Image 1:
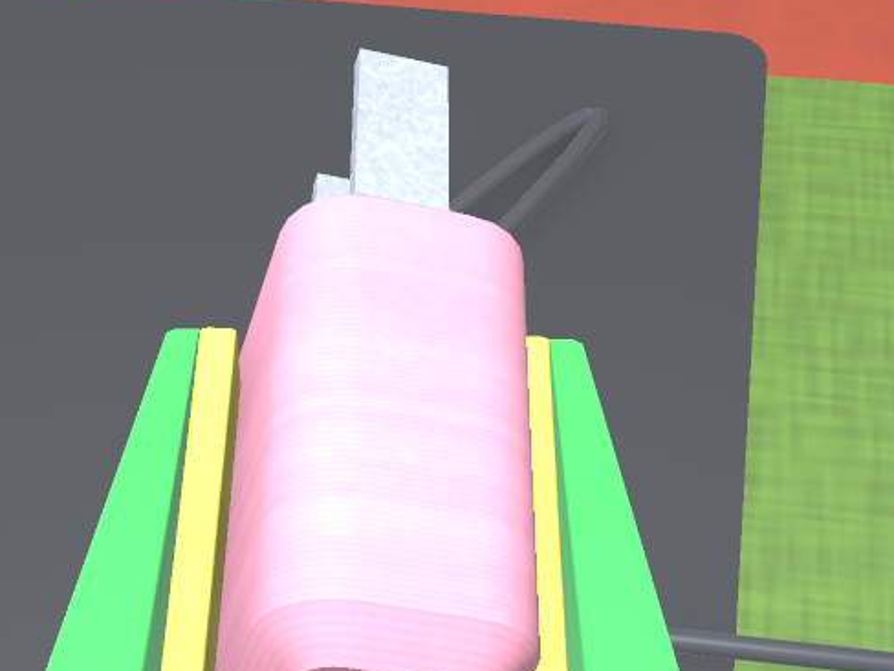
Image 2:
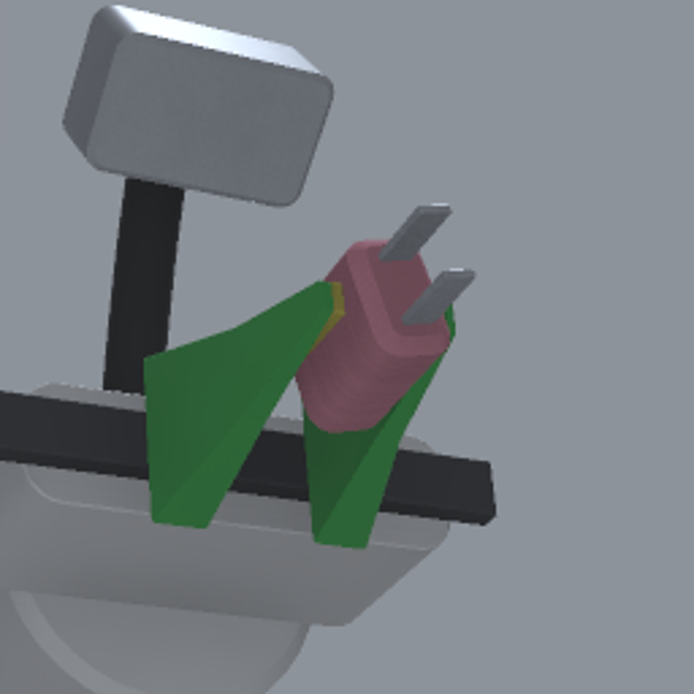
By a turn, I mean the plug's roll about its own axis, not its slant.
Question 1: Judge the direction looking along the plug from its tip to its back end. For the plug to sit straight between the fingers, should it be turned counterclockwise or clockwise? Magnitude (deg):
14° clockwise
